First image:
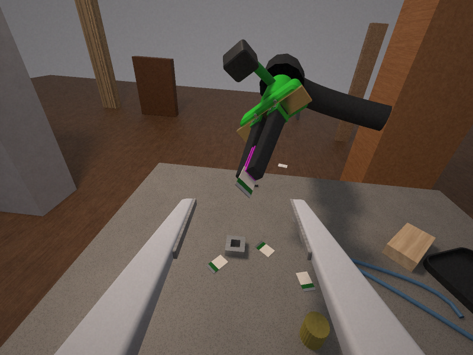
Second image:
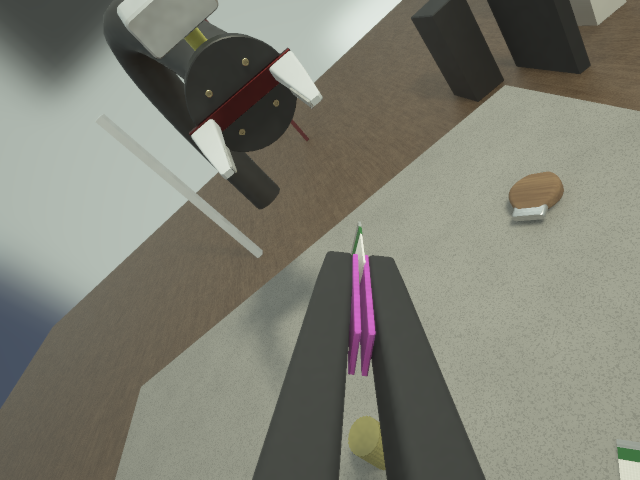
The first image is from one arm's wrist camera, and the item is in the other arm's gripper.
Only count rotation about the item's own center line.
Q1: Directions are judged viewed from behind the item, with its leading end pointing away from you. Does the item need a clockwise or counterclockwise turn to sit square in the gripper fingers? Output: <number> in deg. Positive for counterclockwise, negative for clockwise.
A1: +5.0
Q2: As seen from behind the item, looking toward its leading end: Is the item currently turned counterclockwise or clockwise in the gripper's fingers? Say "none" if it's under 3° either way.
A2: clockwise
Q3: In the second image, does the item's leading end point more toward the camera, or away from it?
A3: away
